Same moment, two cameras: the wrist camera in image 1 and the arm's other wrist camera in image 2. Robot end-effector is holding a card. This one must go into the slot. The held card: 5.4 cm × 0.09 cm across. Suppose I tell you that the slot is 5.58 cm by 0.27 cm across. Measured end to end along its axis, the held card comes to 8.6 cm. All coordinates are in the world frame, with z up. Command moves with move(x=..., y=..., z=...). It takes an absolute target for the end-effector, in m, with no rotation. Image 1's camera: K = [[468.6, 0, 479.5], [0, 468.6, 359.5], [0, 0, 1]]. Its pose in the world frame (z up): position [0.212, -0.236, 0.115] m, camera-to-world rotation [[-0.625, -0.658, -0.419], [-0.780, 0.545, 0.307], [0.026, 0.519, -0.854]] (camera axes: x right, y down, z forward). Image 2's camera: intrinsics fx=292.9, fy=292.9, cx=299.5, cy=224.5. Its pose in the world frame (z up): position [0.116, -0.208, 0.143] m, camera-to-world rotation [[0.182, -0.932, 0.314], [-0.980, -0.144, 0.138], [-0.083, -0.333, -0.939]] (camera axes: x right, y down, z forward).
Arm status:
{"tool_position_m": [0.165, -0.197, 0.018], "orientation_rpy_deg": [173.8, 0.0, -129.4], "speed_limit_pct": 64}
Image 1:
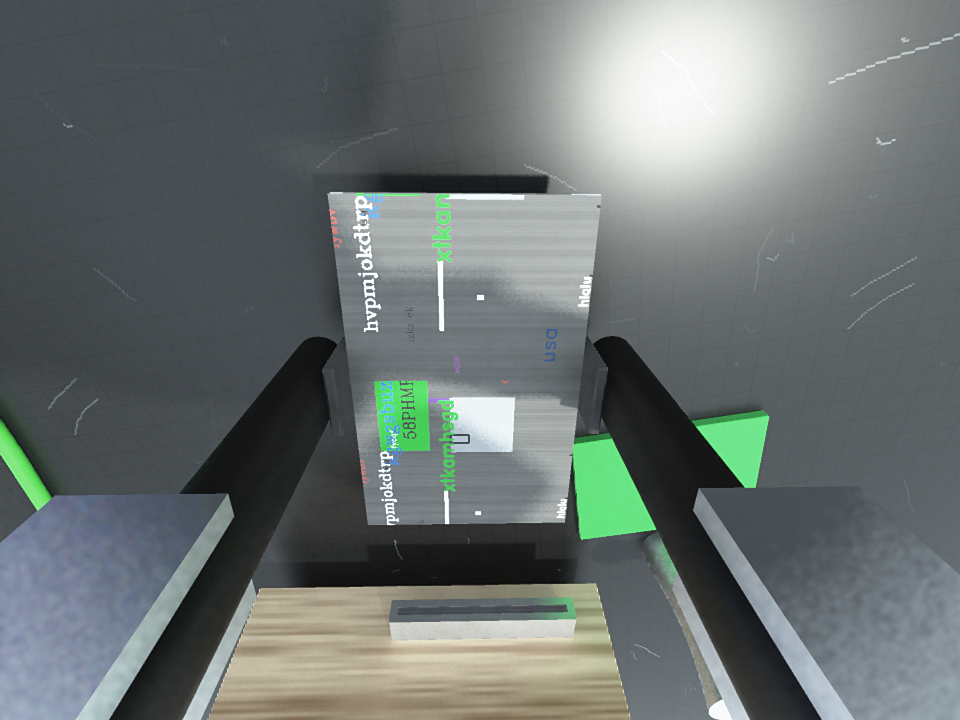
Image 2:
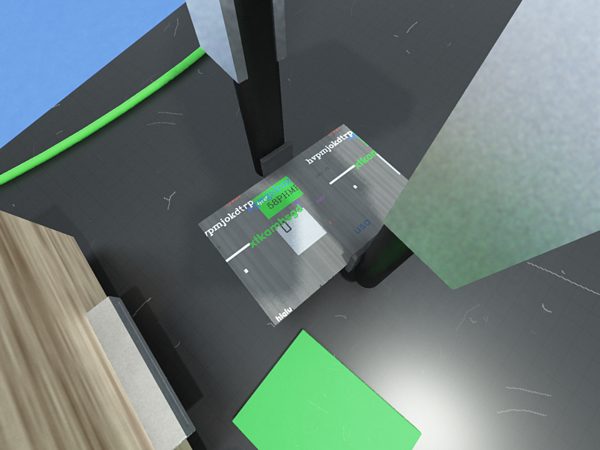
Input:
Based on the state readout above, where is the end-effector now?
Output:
[0.165, -0.197, 0.018]
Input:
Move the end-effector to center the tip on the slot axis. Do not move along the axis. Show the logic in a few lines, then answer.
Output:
Now at [0.165, -0.197, 0.018]
Move by [-0.003, -0.004, -0.002]
x: 0.165 - 0.003 = 0.162
y: -0.197 - 0.004 = -0.201
z: 0.018 - 0.002 = 0.016
Final answer: move(x=0.162, y=-0.201, z=0.016)
